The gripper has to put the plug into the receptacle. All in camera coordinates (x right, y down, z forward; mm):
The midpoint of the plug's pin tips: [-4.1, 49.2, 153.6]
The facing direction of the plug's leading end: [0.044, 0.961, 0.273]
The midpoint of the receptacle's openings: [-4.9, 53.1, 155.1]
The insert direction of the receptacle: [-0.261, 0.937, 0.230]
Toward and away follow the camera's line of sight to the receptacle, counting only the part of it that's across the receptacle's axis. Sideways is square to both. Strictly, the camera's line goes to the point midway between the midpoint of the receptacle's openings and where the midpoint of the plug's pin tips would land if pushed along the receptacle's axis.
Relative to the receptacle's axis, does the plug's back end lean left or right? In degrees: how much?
Left, 17 deg
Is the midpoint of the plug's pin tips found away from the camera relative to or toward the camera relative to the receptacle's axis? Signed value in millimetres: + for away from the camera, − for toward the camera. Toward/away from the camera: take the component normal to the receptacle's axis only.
-0.5
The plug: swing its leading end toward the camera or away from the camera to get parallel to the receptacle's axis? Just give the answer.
Toward
